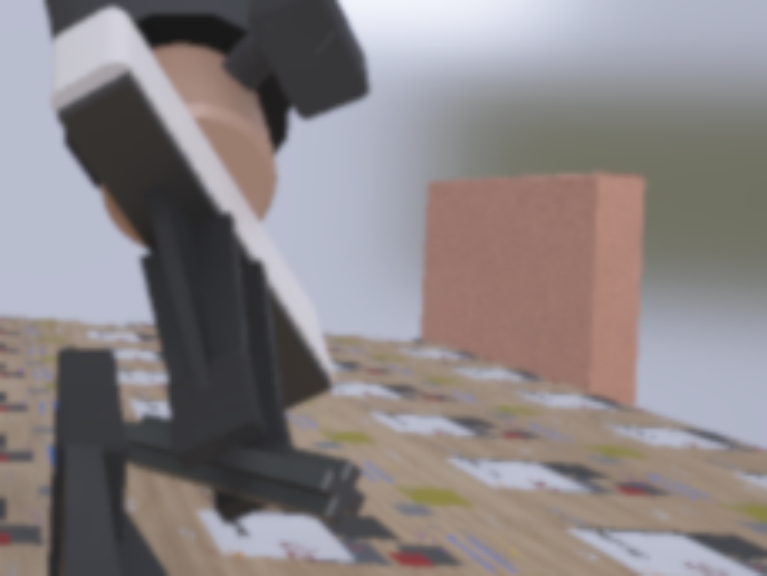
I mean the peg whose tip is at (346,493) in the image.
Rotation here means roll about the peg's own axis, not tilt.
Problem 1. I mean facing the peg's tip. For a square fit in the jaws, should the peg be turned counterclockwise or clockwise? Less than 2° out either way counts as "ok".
clockwise
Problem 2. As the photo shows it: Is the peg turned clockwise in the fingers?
no
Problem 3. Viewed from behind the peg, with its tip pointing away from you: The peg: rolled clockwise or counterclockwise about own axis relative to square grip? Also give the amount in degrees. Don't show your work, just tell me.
15° clockwise
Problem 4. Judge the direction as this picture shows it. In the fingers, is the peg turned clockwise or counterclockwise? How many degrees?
15° counterclockwise
